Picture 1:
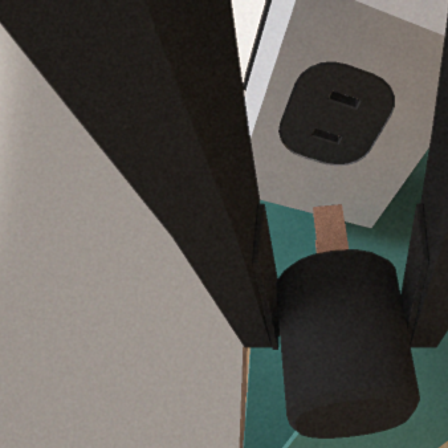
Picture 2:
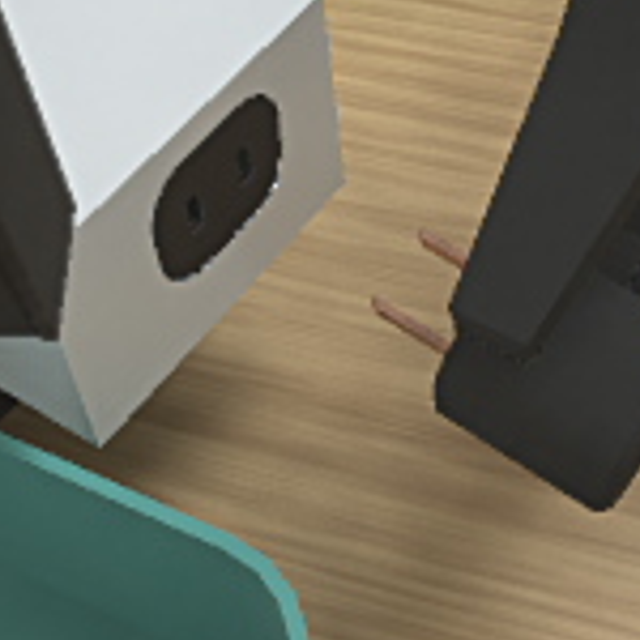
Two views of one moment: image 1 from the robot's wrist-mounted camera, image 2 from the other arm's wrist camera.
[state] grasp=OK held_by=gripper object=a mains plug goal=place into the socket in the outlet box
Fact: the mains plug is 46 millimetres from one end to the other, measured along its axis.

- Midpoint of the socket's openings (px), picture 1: x=335, y=119
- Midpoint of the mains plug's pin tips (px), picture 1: x=327, y=223
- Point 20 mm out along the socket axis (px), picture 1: x=333, y=178
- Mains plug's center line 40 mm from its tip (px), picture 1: x=350, y=392
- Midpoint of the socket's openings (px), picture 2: x=221, y=188
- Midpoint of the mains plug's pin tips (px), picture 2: x=397, y=269
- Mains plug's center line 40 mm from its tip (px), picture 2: x=624, y=408
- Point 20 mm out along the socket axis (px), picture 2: x=321, y=238
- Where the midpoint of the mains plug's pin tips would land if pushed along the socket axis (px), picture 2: x=221, y=181
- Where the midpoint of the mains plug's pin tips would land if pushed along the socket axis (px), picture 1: x=330, y=116
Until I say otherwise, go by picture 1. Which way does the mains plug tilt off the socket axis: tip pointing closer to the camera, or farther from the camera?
Closer
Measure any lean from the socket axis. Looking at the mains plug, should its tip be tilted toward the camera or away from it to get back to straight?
away
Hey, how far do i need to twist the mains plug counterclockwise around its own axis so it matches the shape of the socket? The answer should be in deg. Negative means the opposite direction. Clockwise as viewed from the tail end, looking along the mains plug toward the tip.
-21
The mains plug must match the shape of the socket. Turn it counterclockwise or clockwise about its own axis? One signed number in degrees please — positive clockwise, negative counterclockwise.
21
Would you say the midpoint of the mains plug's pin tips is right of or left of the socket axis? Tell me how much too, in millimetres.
Left, 1 mm
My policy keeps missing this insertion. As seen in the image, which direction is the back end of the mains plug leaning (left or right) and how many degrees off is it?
Right, 8 degrees
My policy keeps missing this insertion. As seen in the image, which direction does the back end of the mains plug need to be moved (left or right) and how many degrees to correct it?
Left, 8 degrees
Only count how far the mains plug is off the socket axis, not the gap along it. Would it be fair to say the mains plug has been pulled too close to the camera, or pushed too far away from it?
pulled
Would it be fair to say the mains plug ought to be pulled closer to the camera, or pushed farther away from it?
pushed
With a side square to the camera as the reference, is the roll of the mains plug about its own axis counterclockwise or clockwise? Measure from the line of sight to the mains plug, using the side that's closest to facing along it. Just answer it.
Clockwise
